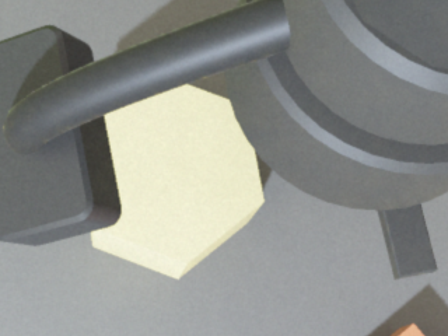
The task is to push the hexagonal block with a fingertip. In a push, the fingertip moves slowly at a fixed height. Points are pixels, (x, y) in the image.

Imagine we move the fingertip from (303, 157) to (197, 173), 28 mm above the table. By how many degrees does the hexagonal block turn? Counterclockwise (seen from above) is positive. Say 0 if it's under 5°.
0
